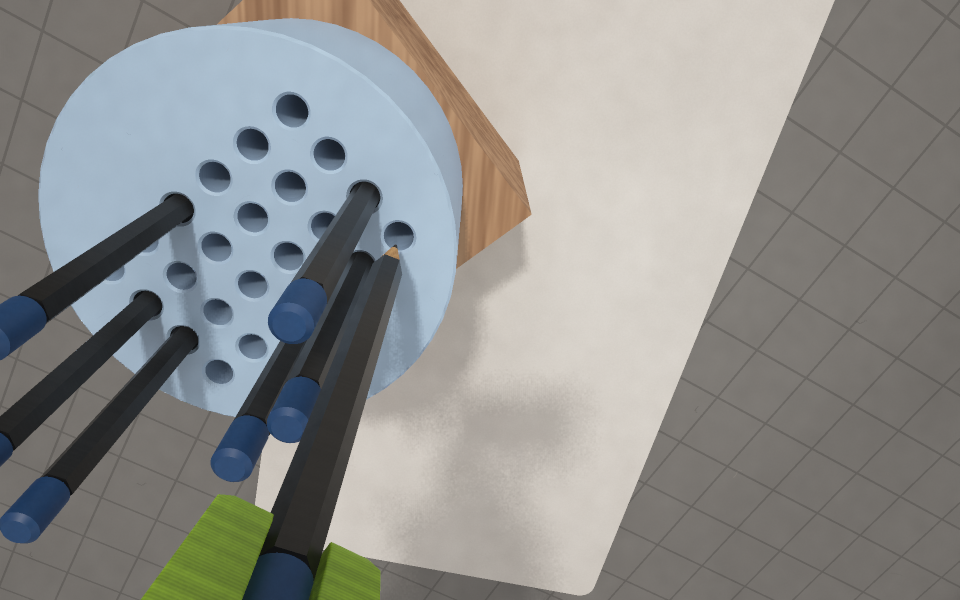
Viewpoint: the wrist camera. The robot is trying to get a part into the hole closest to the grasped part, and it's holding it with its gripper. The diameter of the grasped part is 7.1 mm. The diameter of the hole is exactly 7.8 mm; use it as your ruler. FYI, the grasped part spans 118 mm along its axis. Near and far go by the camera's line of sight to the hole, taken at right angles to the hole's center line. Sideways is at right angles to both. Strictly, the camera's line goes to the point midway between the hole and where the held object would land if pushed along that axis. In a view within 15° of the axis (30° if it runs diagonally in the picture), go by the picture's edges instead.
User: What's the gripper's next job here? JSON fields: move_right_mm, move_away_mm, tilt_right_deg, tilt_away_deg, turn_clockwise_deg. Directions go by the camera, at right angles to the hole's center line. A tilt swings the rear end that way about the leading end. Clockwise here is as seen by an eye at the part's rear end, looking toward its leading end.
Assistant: {"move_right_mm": 0.0, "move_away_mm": 0.0, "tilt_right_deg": 0, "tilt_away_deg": 0, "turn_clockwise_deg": 0}
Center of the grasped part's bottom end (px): [395, 245]
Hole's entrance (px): [398, 237]
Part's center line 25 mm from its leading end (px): [382, 283]
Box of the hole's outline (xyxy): [383, 222, 413, 251]
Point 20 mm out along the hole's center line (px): [389, 264]
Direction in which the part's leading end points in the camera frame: [0.00, -0.40, 0.91]
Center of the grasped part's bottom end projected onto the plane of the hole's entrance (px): [398, 237]
